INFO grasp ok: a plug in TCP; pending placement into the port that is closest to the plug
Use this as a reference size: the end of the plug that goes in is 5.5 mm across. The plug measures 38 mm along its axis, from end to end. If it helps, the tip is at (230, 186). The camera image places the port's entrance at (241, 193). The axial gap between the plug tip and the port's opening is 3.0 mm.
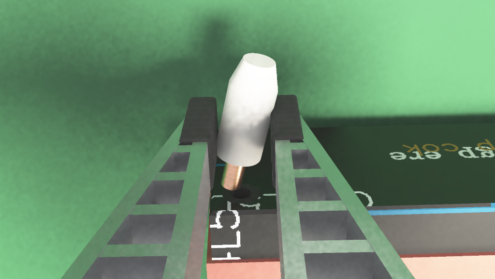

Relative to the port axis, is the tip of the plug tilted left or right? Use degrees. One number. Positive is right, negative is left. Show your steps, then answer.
Tip at (230, 186)
30 mm back along its center line: (252, 89)
If it were straight, that would be at (226, 83)
The difference has a component of 25.9 px right
At about 4.02 px/mm, that's 25.9 / 4.02 = 6.4 mm
Its rear end leans asin(6.4 / 30) = 12° that way, so its tip points left
Final answer: -12
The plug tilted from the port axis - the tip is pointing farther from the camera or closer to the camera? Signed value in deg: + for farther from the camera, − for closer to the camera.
5
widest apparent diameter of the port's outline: 20 px
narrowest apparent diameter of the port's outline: 11 px
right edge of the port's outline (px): (251, 193)
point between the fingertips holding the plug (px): (243, 119)
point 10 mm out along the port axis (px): (240, 161)
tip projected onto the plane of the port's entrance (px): (230, 196)
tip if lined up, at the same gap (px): (241, 183)
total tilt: 13°
